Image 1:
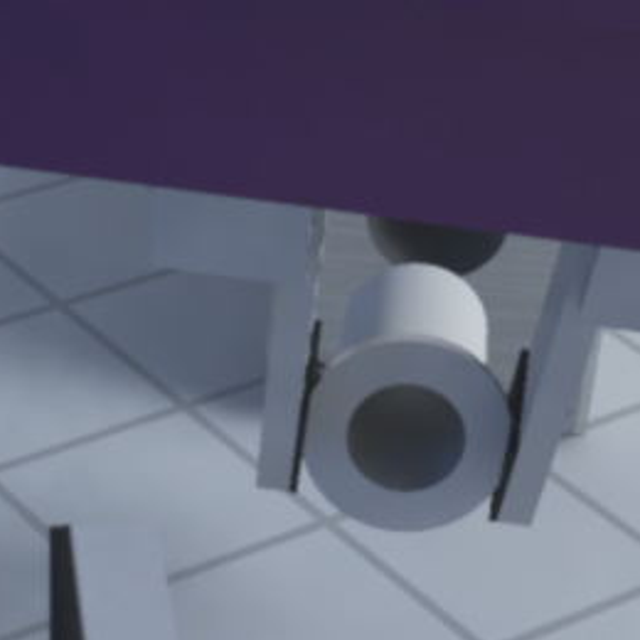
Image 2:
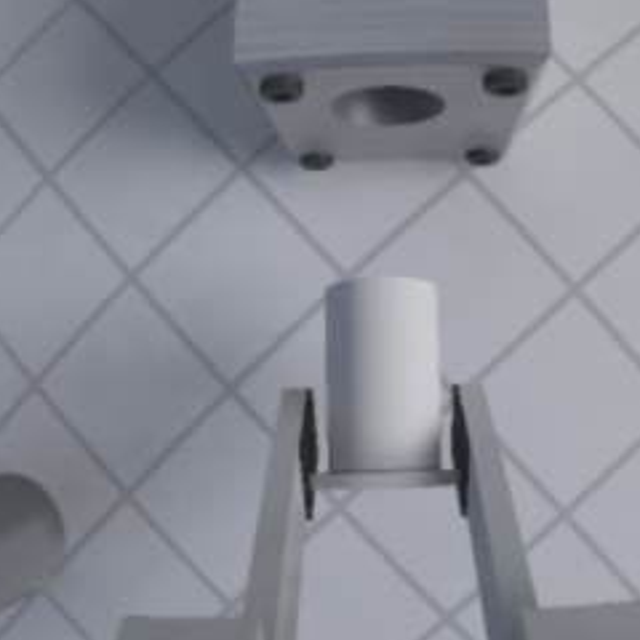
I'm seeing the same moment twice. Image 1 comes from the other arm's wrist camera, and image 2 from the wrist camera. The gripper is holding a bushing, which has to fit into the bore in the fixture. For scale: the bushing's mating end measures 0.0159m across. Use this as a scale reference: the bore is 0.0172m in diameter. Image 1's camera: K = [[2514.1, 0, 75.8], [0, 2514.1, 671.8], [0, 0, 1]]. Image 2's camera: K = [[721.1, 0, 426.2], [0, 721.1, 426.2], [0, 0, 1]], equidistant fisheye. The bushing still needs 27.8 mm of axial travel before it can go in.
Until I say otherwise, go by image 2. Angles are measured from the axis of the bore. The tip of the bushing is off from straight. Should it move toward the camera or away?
toward

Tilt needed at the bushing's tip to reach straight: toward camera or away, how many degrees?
Toward, 7°
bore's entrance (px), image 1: (438, 216)
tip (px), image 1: (414, 331)
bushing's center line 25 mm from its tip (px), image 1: (406, 427)
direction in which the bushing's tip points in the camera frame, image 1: [0.15, -0.51, 0.85]
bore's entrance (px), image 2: (387, 107)
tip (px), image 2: (380, 290)
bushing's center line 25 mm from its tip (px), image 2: (385, 466)
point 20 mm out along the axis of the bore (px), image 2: (390, 236)
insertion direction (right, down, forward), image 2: [-0.02, -1.00, -0.08]
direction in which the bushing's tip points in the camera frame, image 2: [-0.03, -1.00, 0.04]
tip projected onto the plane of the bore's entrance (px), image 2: (377, 107)
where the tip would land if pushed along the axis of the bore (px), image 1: (425, 214)

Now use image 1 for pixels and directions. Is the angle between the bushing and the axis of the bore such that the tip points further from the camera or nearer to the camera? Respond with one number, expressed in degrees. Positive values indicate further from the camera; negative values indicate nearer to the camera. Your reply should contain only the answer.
7

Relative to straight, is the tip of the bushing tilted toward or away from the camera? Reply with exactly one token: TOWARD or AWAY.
AWAY
